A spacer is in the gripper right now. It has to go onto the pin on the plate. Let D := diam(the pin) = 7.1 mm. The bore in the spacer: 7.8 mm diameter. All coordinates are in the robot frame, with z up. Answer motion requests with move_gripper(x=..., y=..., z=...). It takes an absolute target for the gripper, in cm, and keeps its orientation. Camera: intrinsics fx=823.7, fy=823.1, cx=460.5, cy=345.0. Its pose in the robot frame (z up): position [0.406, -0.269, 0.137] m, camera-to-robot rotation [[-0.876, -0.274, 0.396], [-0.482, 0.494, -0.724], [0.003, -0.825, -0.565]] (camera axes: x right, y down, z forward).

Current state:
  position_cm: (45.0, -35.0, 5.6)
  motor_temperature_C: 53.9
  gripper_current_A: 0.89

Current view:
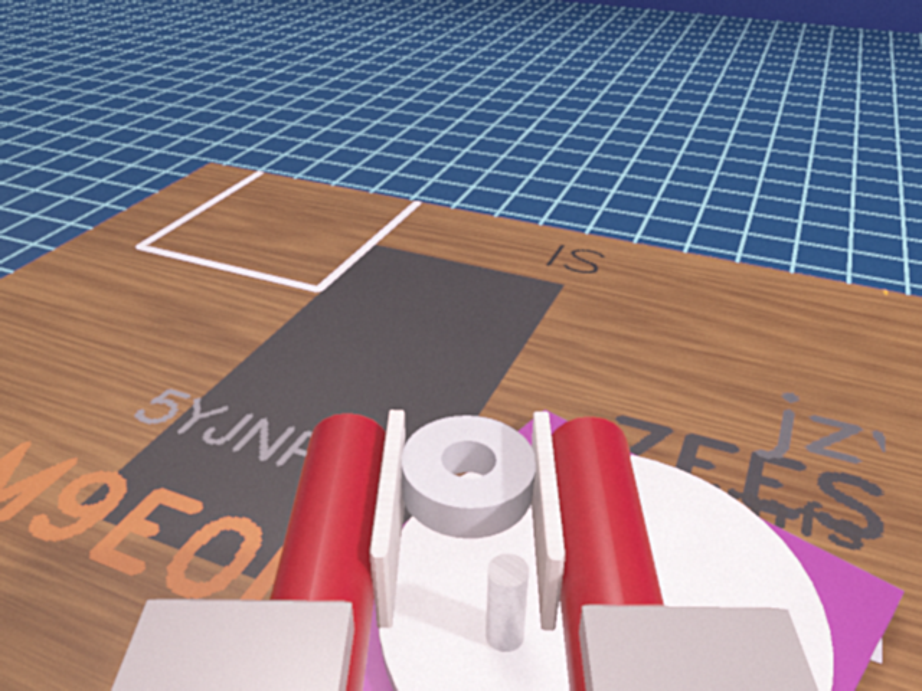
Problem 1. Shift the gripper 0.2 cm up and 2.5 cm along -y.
move_gripper(x=45.0, y=-37.5, z=5.8)
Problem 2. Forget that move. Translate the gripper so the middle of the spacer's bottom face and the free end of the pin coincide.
move_gripper(x=44.7, y=-35.9, z=3.2)
